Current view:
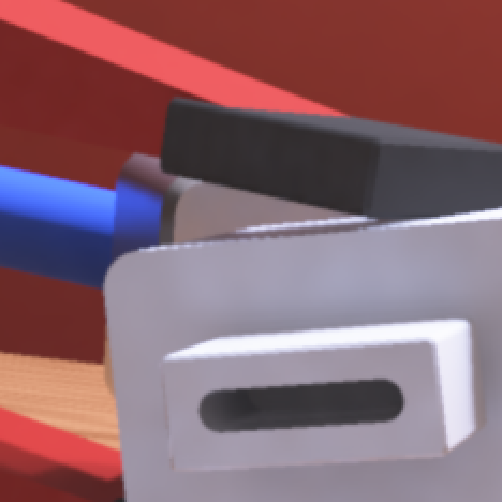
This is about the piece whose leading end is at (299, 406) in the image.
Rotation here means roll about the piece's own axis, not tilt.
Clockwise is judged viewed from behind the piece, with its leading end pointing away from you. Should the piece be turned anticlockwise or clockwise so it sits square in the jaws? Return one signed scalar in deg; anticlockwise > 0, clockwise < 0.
+15

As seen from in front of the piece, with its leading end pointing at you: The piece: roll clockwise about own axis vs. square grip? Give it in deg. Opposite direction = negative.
-15

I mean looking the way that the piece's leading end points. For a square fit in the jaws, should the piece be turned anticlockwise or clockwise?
anticlockwise

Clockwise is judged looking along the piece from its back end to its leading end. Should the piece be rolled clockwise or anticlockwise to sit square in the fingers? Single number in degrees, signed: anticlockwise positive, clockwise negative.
+15
